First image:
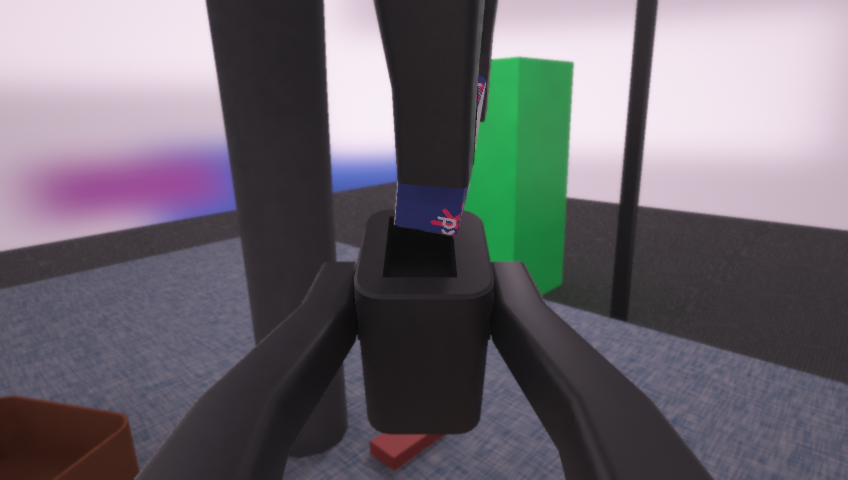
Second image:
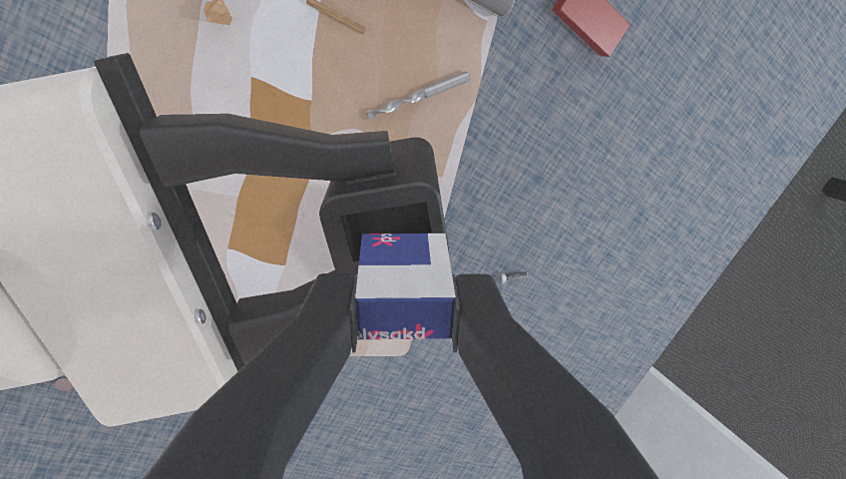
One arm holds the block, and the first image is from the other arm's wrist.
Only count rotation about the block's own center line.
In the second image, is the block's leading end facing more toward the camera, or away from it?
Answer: away
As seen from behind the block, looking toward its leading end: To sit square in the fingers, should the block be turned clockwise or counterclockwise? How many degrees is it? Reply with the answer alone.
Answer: counterclockwise, 0.1°
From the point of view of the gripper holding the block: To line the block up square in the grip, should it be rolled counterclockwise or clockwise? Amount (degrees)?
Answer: counterclockwise, 0.1°
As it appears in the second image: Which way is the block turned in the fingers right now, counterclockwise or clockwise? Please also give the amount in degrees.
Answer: clockwise, 0.1°
